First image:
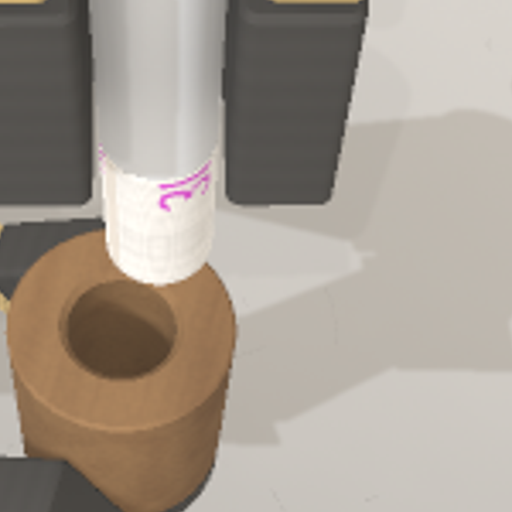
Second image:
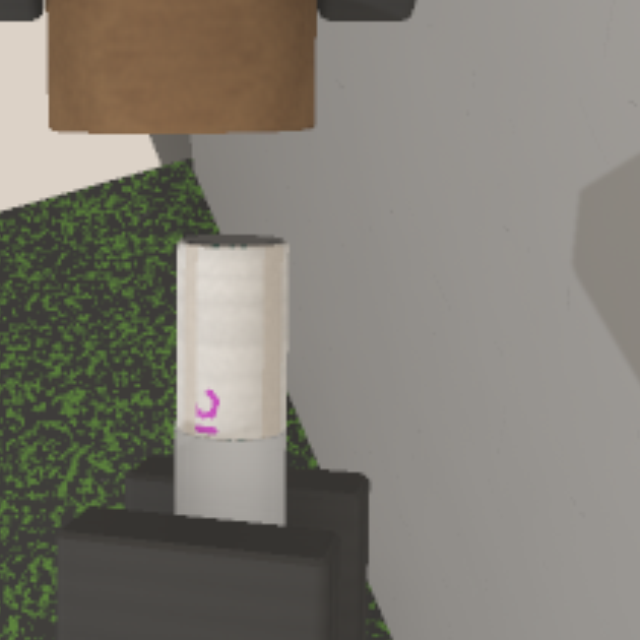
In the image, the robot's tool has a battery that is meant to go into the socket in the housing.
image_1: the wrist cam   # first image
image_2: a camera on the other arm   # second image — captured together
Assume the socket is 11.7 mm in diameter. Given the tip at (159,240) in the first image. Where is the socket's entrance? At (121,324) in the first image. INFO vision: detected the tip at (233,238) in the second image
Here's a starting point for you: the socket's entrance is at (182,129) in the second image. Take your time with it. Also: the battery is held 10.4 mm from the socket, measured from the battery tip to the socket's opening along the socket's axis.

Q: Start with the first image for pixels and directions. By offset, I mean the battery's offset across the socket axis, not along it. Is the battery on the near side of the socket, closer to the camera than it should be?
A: No
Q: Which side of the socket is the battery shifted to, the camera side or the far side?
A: The far side, 3.9 mm.
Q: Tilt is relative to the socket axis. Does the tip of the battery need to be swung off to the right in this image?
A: No.
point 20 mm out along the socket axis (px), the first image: (122,219)
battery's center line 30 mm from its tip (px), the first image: (158,38)
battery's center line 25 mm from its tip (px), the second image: (230,498)
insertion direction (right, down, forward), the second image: [-0.01, -0.99, -0.10]
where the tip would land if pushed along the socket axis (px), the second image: (232,128)
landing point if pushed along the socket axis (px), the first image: (156,293)
